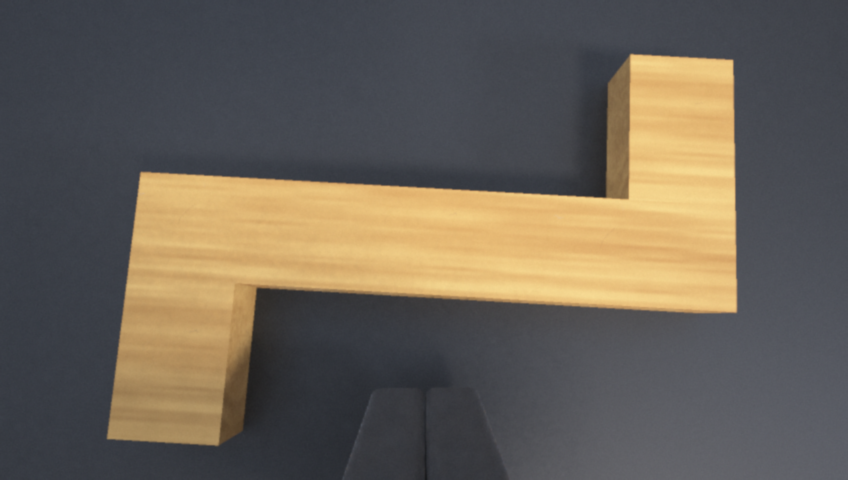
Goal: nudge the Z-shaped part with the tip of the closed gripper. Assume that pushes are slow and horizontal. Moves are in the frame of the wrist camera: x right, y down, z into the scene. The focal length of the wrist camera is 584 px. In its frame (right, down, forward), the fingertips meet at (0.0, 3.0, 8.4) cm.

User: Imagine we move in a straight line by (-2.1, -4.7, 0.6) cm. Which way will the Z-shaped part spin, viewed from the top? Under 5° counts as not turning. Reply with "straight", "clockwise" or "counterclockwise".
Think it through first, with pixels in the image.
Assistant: The push goes from (425, 449) to (290, 134).
In the image, it goes mostly up.
The center of mass is at (433, 245).
The push's line passes left of the center of mass.
Pushing up, left of the center of mass, turns it clockwise.
Answer: clockwise
